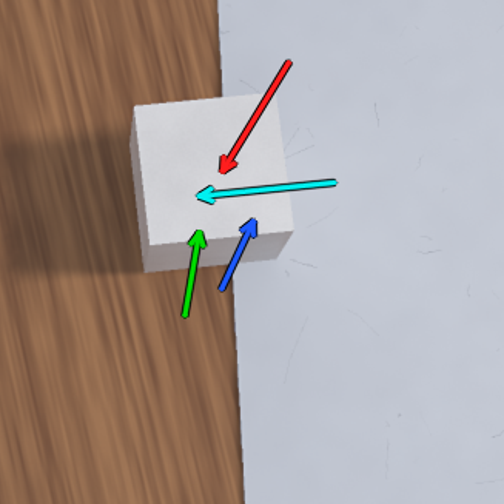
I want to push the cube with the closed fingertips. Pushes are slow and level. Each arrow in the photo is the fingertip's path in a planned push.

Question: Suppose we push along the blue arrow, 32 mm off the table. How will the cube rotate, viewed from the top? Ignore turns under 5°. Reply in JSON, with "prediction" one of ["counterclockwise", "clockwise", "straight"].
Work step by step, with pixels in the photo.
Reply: The push goes from (221, 288) to (253, 221).
In the photo, it goes mostly up.
The center of mass is at (207, 185).
The push's line passes right of the center of mass.
Pushing up, right of the center of mass, turns it counterclockwise.
Answer: {"prediction": "counterclockwise"}
